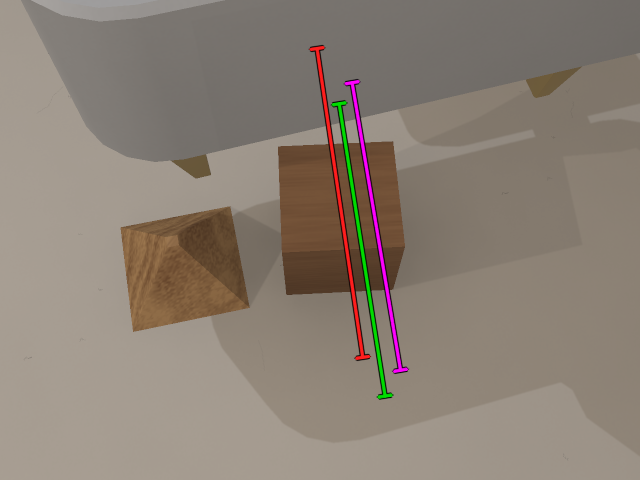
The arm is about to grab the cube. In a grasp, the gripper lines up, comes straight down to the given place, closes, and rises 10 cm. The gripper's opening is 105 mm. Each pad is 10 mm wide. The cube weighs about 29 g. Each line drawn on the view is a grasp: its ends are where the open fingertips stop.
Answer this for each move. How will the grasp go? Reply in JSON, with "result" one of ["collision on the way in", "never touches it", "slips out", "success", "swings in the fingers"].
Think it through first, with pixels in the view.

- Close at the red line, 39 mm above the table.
Open fingertips: (317, 48) and (362, 357)
Way in: clear.
Between the pads: nothing. They close 3 mm short of it.
Answer: {"result": "never touches it"}
